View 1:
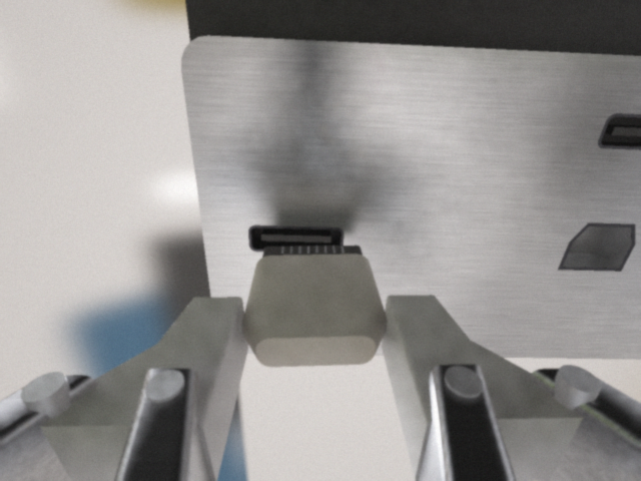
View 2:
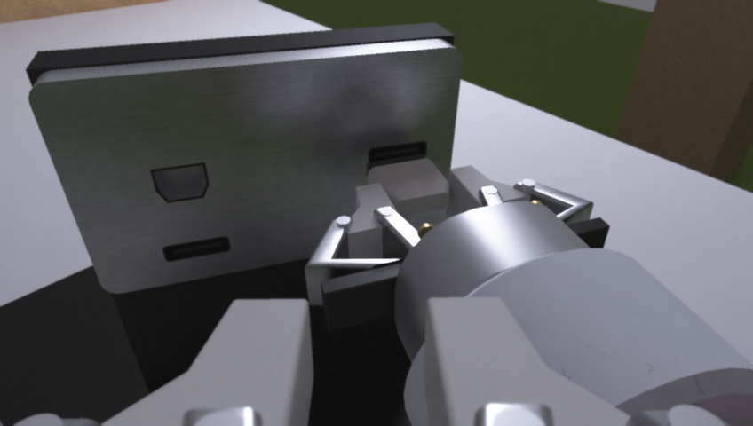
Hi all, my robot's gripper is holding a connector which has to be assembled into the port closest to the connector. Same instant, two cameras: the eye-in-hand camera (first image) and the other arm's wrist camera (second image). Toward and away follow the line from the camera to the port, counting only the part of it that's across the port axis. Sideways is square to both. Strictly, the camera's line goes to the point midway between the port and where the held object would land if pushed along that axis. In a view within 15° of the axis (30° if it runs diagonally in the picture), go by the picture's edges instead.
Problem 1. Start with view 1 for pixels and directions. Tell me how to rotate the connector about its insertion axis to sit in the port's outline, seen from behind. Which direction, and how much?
Clockwise, 2 degrees
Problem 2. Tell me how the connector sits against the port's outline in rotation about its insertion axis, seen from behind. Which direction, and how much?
Counterclockwise, 2 degrees
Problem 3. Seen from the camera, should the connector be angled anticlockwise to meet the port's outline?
No
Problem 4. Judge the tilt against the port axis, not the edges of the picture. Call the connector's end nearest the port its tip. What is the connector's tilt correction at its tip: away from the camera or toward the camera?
The tip needs 2° away from the camera.
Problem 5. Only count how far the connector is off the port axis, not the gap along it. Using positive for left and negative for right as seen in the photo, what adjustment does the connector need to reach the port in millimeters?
+5 mm
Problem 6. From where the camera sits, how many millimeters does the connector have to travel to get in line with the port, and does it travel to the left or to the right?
5 mm, to the left
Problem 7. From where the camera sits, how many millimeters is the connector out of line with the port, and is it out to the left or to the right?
5 mm, to the right
